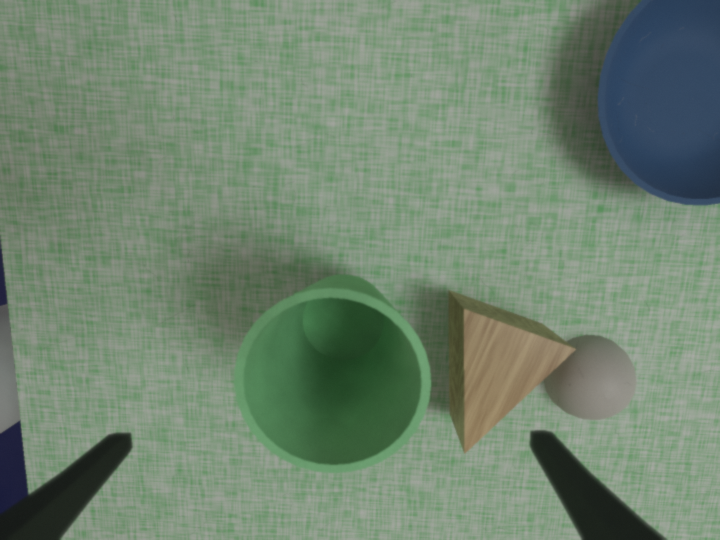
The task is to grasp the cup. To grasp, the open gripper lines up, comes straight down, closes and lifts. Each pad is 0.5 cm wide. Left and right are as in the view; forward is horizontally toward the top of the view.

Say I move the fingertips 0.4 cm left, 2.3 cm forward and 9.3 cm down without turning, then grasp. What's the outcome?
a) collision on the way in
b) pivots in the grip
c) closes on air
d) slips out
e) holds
d
